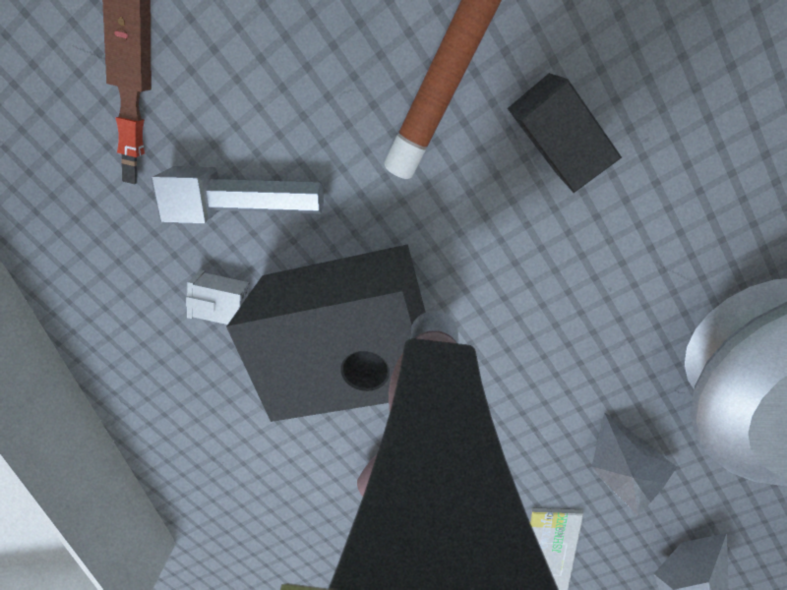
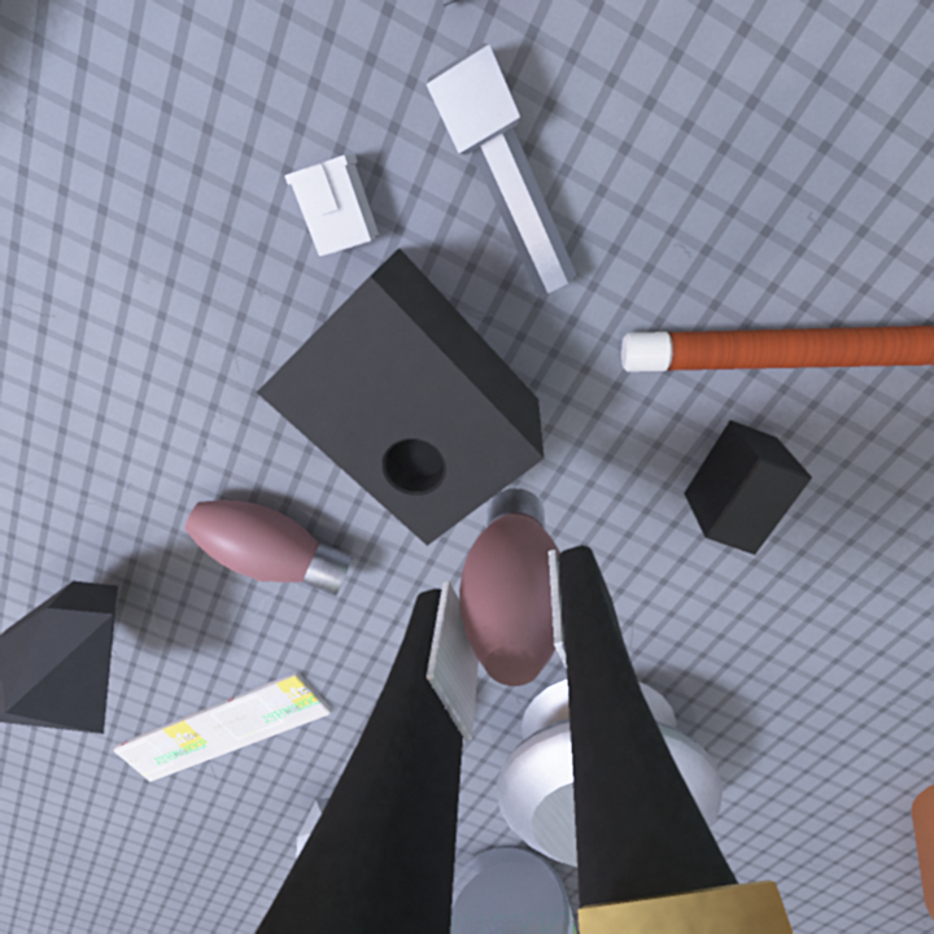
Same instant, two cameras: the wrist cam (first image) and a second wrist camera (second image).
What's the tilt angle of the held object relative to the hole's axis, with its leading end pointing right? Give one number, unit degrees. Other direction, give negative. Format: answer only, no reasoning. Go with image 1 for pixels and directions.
+1

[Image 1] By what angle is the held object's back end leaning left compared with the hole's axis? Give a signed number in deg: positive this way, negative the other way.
+1

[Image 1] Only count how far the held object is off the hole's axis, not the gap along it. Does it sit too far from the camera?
No.

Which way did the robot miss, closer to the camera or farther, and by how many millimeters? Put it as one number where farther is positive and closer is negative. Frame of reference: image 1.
-19.2 mm

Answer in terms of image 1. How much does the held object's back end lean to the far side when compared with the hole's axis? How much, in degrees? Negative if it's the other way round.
+1

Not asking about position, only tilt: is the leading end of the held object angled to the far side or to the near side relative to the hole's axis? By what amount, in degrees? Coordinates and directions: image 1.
near side, 1 deg
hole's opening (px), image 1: (365, 371)
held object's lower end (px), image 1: (434, 330)
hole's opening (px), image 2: (413, 467)
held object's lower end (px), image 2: (515, 511)
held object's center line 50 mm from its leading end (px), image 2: (512, 655)
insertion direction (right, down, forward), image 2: [0.07, -0.47, 0.88]
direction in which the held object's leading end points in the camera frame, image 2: [0.08, -0.47, 0.88]
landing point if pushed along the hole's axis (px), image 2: (515, 509)
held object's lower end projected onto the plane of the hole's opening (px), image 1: (434, 328)

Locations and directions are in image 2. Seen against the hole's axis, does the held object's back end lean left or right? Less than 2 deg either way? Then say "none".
none
